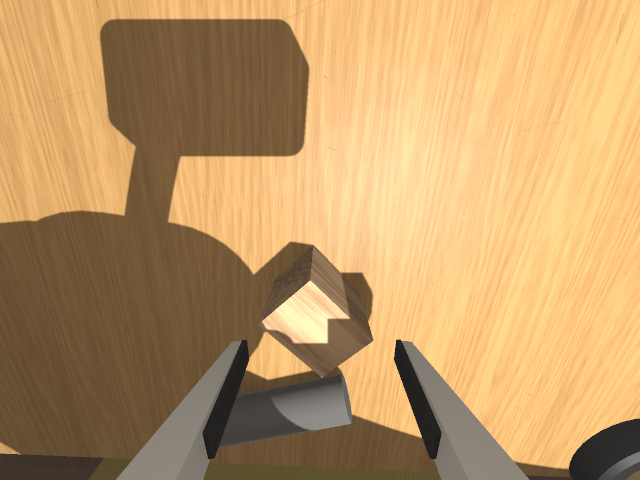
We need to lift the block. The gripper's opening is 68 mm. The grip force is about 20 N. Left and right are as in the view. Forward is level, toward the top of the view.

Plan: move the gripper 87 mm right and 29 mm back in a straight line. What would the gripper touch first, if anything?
The block
